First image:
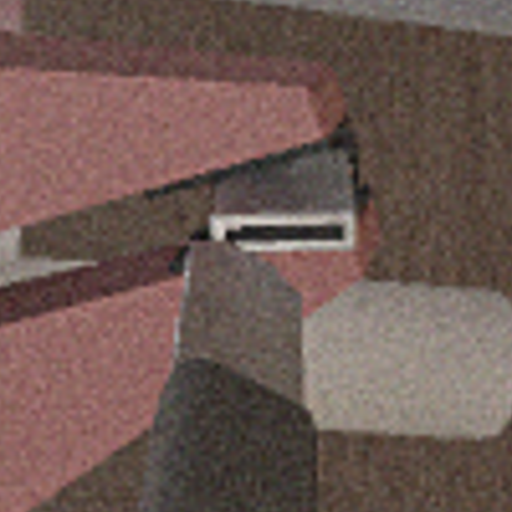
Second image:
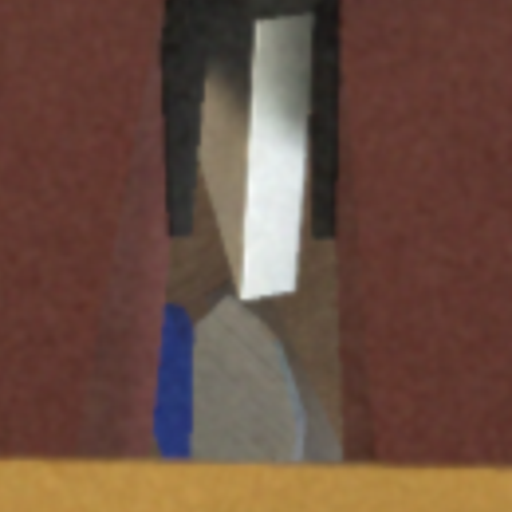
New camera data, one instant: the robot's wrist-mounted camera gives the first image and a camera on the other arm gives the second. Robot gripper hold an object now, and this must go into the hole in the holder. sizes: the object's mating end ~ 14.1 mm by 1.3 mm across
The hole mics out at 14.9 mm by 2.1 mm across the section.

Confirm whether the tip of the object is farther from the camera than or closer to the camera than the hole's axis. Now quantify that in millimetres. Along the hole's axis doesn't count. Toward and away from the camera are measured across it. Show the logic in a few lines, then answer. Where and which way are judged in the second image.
The second image: leading end at [251, 317], hole at [243, 218]
The first image: leading end at [246, 253], hole at [284, 233]
Let g be the gap along the axis, d the offset away from the second image's camera, and s the offset to the right in the second image
s ≈ 1.3 mm
In the second image it looks 8.8 mm out along the axis: 0.65 g - 0.76 d + 0.01 s = 8.8
In the first image it looks -4.7 mm across the axis (right is positive): 0.95 d - 0.3 s = -4.7
Solving: g = 8.2 mm, d = -4.5 mm
Answer: 4.5 mm closer

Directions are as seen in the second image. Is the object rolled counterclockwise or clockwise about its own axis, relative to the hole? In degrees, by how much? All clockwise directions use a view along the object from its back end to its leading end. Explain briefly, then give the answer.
Across its leading end, its midline runs from [227, 295] to [276, 340]
Matched to the hole, that would run from [243, 289] to [260, 347]
So it's rolled about 29° clockwise
Answer: 29° clockwise
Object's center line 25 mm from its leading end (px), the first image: [242, 317]
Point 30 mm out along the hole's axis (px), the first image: [285, 306]
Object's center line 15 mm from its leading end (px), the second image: [246, 413]
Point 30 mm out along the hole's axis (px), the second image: [233, 411]
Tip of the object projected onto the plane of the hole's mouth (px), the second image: [255, 258]
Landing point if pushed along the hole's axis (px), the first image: [247, 235]
